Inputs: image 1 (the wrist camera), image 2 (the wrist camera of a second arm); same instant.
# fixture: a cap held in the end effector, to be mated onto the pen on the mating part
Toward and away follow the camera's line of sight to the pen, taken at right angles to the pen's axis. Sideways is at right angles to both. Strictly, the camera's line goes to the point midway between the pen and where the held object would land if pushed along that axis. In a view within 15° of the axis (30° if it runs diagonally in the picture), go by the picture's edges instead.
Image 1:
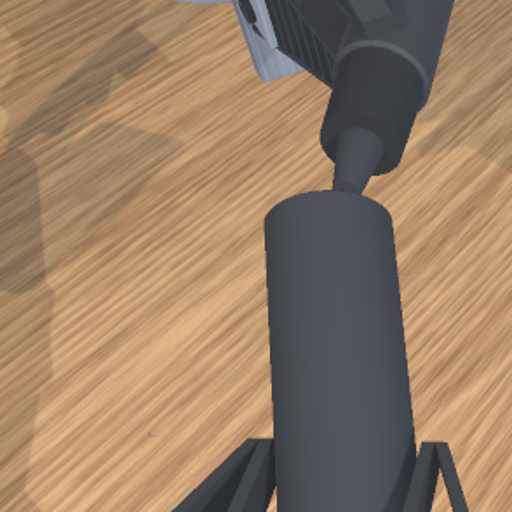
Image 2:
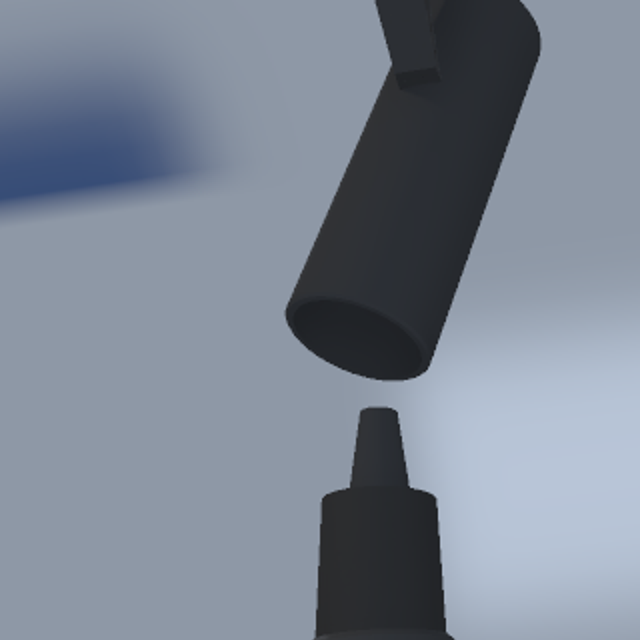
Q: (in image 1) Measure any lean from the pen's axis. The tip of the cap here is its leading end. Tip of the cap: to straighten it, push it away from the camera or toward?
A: Away
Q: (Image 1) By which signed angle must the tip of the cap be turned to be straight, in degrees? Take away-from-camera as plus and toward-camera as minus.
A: +9.0°
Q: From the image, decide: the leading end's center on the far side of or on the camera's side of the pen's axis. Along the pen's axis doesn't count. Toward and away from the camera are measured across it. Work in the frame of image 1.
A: camera's side
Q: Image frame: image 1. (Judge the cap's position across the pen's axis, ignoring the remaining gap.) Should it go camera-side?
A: No.
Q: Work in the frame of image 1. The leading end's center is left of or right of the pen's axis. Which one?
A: left
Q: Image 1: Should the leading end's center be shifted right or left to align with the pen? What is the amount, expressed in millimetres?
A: right, 0.8 mm
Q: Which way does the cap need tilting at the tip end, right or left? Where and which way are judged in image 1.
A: Right
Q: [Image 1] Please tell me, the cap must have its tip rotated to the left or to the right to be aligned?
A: To the right.
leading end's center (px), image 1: [329, 222]
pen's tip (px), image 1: [346, 191]
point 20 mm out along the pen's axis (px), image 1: [312, 297]
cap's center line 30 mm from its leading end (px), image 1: [345, 433]
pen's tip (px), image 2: [378, 412]
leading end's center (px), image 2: [358, 341]
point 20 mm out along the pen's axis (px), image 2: [376, 245]
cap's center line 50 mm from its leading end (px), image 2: [479, 31]
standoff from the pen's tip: 8.6 mm
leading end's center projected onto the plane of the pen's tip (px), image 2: [358, 414]
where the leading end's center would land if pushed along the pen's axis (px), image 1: [343, 179]
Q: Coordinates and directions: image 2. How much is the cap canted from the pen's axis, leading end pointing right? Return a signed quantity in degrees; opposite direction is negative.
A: -18.0
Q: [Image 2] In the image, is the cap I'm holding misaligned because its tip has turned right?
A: No
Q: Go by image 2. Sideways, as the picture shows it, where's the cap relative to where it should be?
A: Too far left
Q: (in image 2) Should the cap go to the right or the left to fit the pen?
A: It should go to the right.
